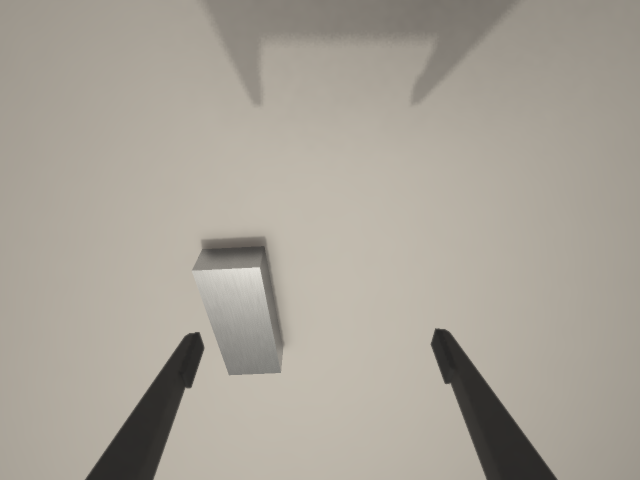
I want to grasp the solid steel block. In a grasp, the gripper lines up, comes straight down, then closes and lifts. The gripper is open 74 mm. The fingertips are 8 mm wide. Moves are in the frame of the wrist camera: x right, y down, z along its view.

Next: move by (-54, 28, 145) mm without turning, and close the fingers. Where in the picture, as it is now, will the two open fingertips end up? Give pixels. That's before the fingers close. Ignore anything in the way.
(200, 318) and (296, 316)

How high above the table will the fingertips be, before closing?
14 mm

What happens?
It's held firmly, and lifts cleanly.
